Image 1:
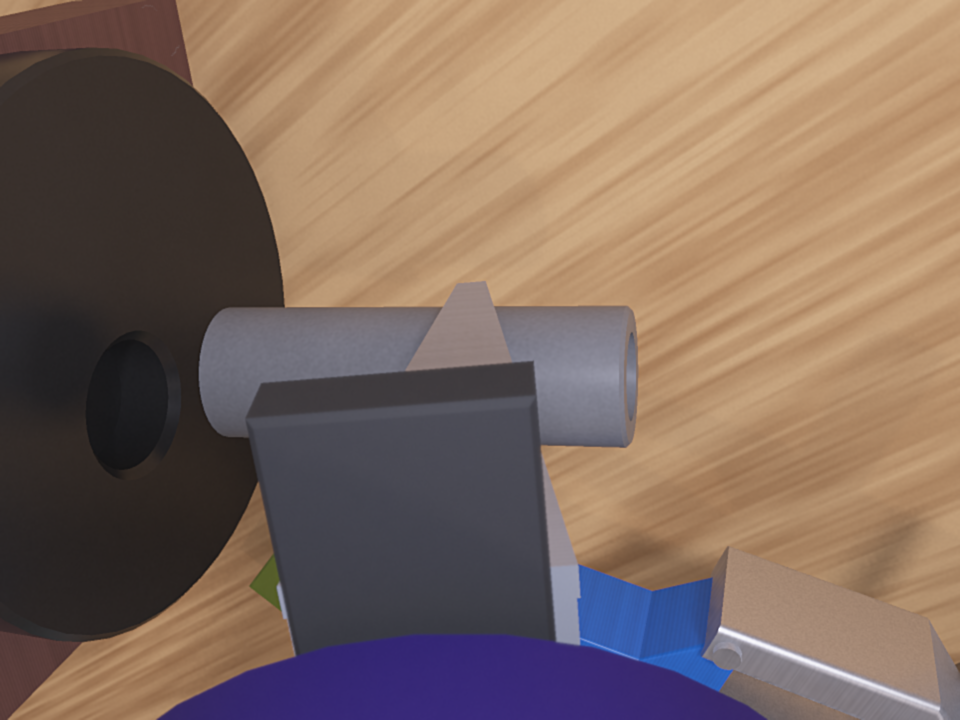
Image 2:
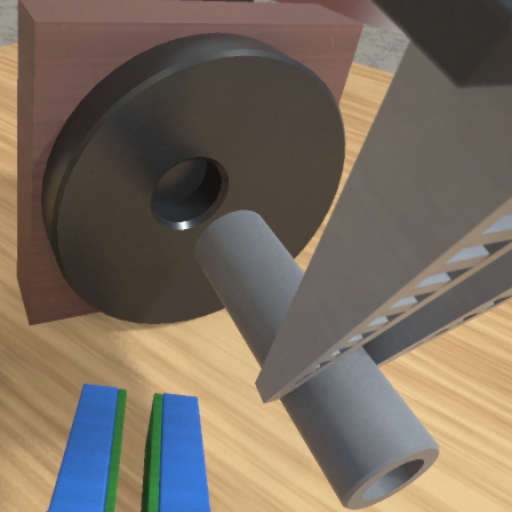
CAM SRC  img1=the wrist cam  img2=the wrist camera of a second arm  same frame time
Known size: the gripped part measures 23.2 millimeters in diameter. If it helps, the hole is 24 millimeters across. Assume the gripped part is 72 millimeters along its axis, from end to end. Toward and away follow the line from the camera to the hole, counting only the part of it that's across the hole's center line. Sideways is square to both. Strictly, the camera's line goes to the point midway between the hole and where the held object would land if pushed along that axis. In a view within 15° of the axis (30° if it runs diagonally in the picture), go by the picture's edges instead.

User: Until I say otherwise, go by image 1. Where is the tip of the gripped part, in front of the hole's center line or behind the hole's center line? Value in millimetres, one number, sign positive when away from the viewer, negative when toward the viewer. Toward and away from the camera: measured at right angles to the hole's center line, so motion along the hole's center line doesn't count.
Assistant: 2

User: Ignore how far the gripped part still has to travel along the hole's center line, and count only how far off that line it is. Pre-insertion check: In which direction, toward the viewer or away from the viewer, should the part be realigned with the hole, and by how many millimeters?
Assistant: Toward the viewer, 2 mm

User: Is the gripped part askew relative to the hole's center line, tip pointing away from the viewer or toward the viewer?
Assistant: toward

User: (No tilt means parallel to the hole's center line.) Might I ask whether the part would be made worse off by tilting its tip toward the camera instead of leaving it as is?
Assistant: Yes

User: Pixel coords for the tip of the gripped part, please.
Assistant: (231, 372)

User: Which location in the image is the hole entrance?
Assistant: (136, 405)

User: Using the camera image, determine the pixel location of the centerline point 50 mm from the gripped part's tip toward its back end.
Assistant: (502, 375)

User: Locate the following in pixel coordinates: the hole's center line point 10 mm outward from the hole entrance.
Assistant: (183, 409)

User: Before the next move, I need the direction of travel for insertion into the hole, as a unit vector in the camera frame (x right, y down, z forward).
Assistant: [-0.94, -0.05, 0.33]

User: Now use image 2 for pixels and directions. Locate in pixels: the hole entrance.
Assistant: (190, 194)

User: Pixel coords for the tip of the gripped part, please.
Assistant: (229, 240)

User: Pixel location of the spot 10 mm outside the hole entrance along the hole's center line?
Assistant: (204, 212)

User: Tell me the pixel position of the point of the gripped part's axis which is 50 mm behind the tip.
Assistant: (329, 386)

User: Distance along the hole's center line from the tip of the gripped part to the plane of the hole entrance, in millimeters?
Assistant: 18 mm

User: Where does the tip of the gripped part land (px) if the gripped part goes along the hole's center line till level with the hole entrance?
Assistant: (202, 205)

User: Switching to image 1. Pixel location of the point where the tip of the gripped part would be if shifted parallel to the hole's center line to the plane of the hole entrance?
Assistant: (146, 366)

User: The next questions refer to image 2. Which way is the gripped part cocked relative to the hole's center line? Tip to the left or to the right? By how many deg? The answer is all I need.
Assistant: right, 3 degrees

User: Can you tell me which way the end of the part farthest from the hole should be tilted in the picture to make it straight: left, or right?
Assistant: Right
